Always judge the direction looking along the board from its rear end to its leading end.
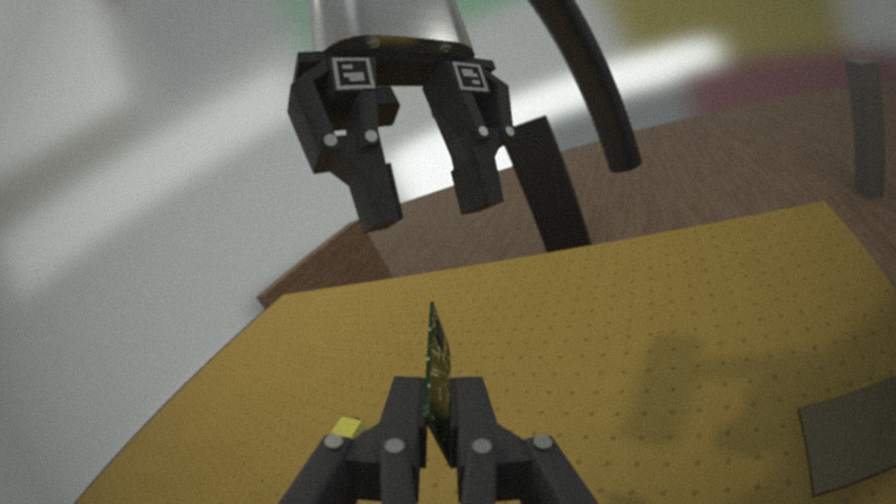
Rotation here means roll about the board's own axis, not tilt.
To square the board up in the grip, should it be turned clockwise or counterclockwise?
clockwise
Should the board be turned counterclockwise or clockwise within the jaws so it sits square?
clockwise
